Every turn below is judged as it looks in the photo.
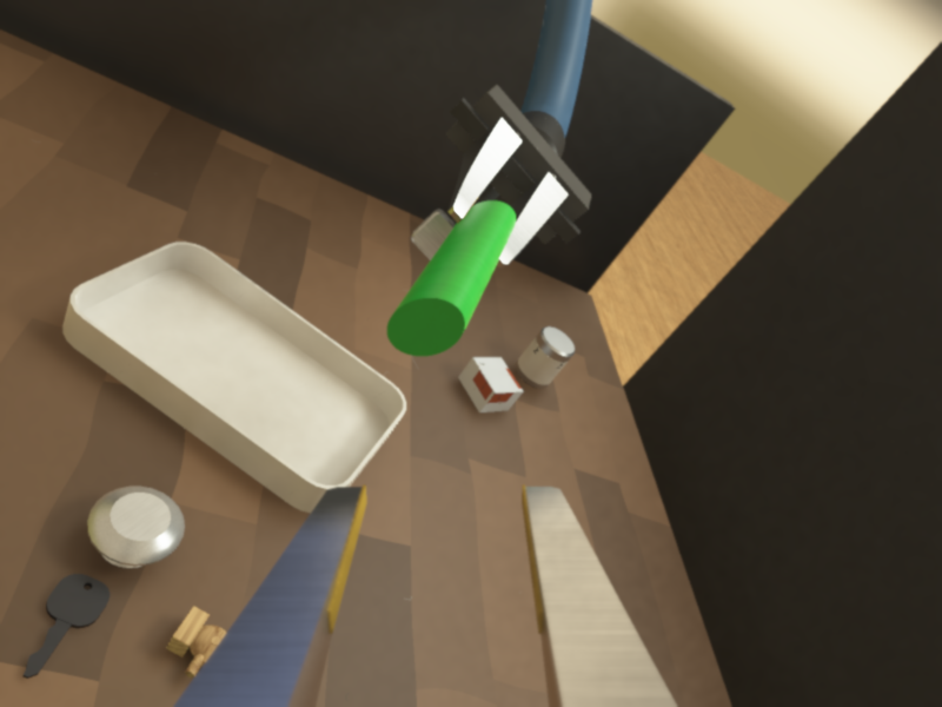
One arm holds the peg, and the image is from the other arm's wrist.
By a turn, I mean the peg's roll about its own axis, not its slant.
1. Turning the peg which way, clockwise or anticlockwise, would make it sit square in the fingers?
Anticlockwise
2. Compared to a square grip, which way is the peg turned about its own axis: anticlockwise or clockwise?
Clockwise
